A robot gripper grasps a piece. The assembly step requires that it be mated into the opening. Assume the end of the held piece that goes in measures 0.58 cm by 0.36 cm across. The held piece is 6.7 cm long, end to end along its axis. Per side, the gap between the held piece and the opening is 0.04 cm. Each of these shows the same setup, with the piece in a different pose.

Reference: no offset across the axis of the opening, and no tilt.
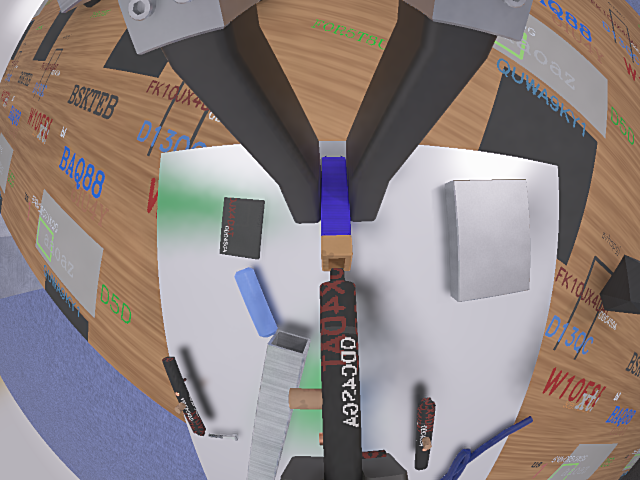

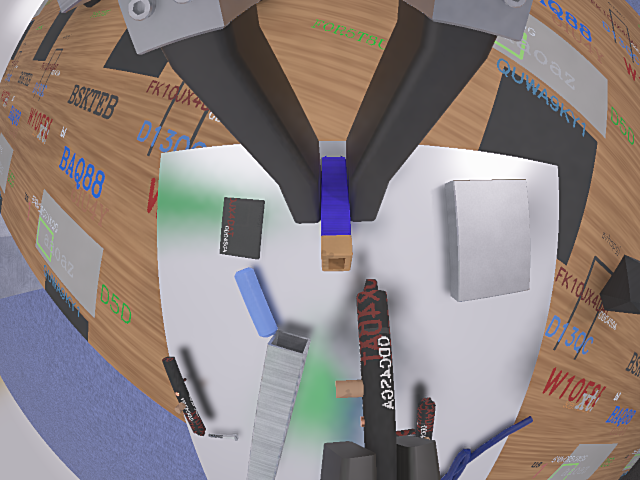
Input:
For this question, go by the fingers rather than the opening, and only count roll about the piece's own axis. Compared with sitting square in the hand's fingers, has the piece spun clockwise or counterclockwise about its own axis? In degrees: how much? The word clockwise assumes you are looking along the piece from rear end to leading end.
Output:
16 degrees counterclockwise
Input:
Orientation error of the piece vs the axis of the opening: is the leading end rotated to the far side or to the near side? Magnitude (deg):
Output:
0 degrees
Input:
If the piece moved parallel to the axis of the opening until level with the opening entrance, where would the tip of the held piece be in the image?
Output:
(369, 281)
